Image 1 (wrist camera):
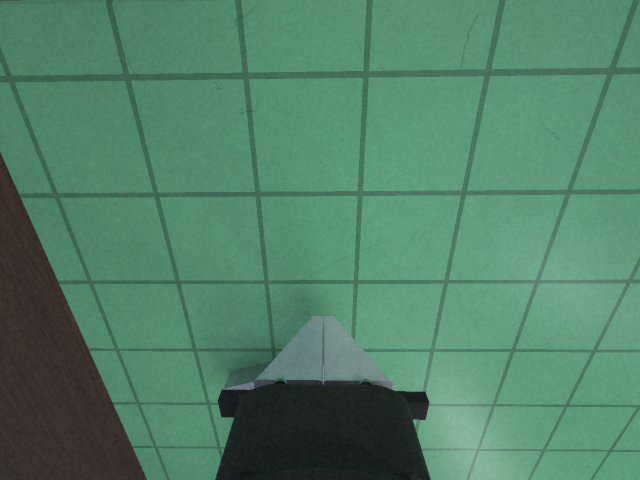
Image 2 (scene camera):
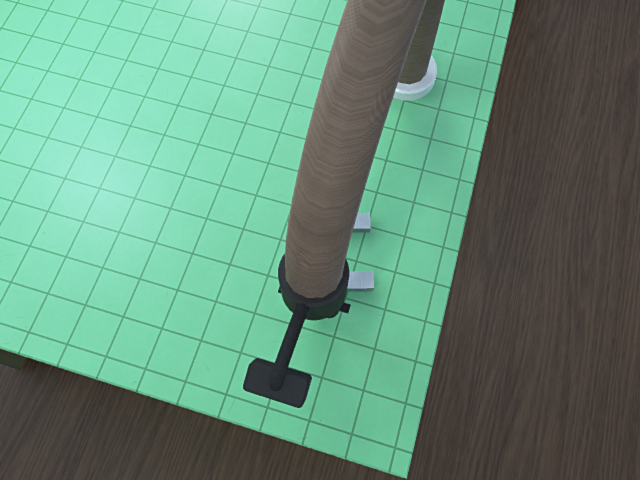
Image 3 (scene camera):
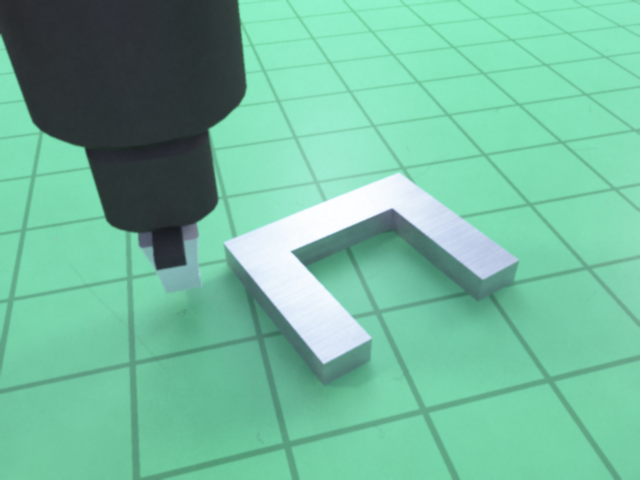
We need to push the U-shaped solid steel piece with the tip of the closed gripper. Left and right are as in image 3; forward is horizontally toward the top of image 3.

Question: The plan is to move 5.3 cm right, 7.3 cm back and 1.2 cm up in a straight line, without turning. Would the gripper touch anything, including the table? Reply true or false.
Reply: false
